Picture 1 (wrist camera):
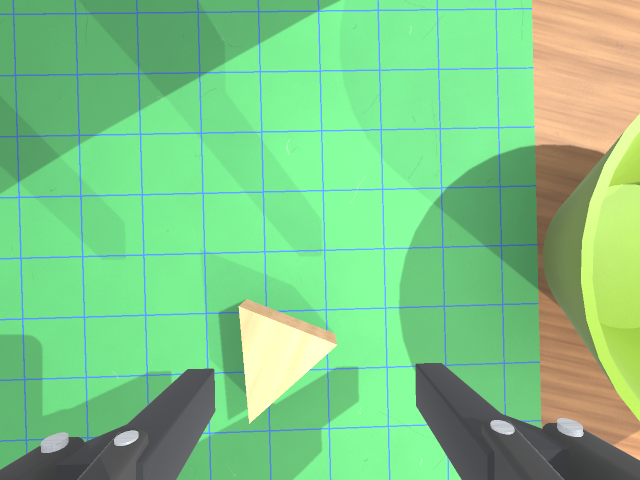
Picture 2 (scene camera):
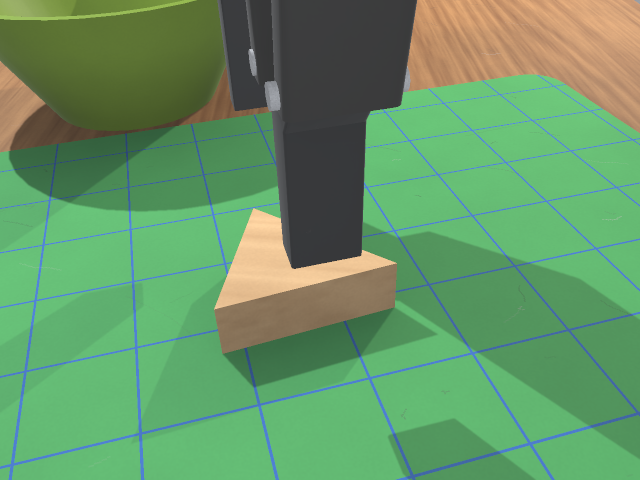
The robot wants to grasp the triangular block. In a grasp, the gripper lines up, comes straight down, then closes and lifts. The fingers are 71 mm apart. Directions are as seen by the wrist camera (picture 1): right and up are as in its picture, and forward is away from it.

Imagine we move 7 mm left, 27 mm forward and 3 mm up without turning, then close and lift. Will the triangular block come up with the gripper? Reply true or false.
true
